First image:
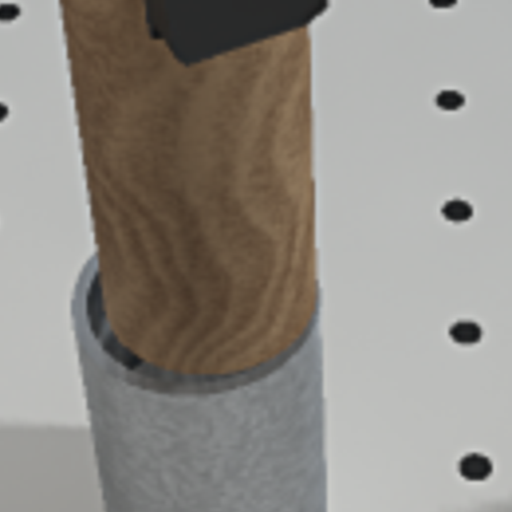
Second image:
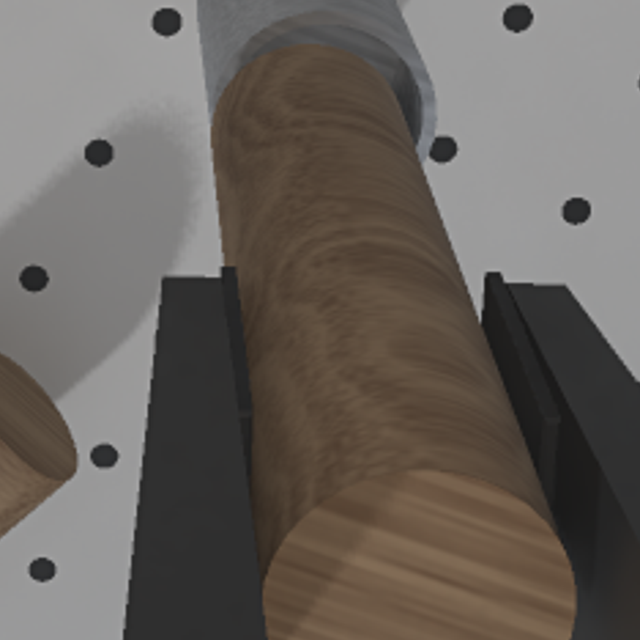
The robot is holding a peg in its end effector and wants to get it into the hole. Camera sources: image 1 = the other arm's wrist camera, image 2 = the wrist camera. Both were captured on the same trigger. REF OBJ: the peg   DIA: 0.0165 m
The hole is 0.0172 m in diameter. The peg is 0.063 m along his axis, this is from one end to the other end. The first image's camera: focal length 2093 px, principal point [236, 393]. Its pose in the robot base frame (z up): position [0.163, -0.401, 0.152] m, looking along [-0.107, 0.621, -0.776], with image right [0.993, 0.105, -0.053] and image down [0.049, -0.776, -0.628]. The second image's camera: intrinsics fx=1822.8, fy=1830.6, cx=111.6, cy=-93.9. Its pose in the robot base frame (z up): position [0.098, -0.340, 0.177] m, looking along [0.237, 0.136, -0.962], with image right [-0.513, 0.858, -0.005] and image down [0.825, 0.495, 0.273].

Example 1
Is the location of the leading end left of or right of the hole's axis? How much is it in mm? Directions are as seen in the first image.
1.2 mm right
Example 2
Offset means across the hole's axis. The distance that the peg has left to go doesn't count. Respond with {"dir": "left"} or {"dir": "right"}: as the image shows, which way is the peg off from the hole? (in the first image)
{"dir": "right"}
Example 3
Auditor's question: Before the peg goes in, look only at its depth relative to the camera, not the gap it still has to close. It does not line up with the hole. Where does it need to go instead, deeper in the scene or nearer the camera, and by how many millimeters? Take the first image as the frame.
Deeper in the scene, 1.3 mm
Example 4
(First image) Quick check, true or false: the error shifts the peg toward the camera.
True
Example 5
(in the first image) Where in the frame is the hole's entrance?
[195, 298]
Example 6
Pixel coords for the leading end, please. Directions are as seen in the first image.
[210, 292]
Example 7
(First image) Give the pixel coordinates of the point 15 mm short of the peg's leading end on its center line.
[198, 153]
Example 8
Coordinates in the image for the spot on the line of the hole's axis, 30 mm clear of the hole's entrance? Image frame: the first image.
[165, 3]
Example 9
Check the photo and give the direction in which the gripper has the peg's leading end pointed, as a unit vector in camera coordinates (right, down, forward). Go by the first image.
[0.05, 0.63, 0.78]
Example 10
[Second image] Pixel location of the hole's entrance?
[323, 118]
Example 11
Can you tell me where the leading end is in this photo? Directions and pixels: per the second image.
[307, 134]
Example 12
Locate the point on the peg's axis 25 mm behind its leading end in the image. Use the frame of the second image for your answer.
[339, 272]
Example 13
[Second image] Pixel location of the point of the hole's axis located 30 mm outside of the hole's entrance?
[368, 282]
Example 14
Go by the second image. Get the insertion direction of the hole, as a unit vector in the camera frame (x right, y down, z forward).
[0.00, -0.27, 0.96]
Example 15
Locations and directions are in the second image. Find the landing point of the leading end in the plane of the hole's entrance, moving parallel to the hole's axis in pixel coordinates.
[304, 125]
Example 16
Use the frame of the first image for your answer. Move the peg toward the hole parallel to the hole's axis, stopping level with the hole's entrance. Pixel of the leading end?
[212, 309]
